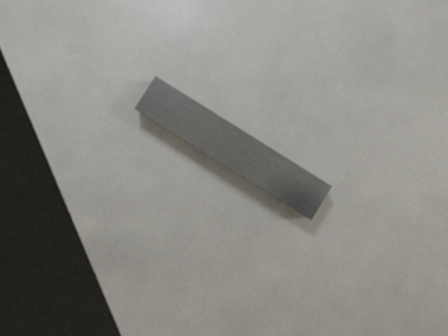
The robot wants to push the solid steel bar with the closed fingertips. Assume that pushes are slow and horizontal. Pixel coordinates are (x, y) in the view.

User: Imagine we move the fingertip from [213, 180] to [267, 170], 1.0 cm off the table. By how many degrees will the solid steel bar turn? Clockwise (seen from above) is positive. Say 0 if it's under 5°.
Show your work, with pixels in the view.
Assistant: In the view, it goes mostly right.
The center of mass is at [232, 148].
The push's line passes below the center of mass.
Pushing right, below the center of mass, turns it counterclockwise.
Answer: -12
